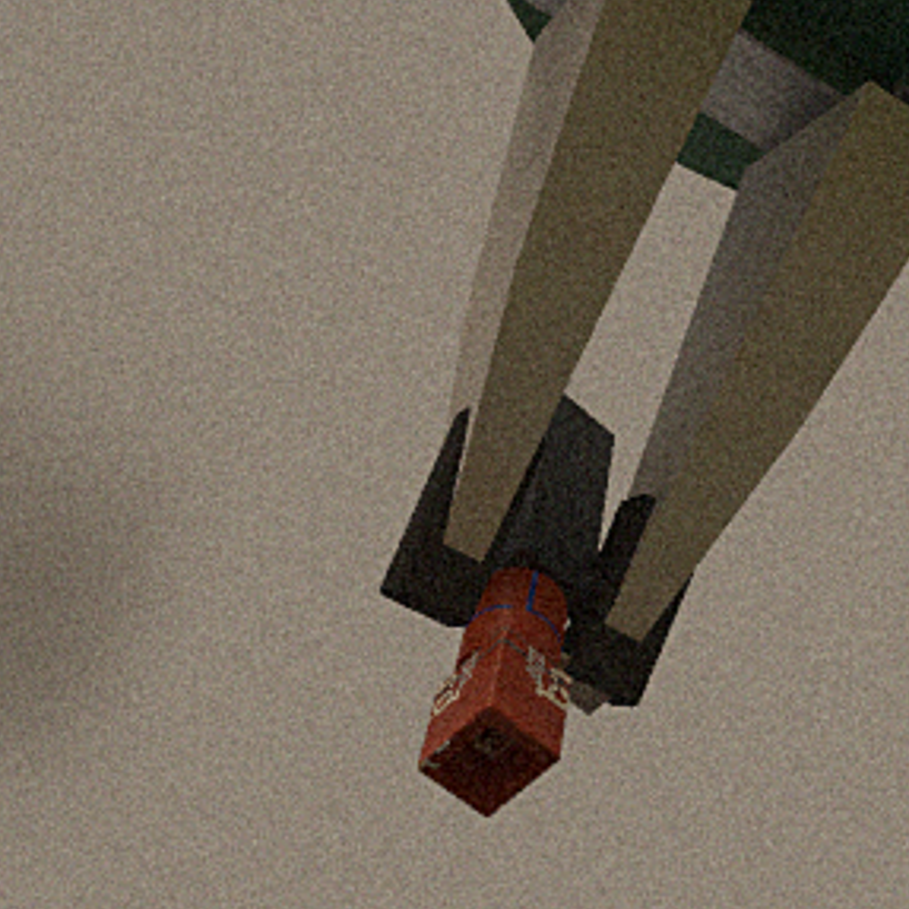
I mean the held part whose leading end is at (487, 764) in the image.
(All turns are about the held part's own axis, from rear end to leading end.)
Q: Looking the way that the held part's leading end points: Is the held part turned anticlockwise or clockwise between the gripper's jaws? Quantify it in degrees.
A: 10.6° anticlockwise
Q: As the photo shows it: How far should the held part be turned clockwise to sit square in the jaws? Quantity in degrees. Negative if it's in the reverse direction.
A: -10.6
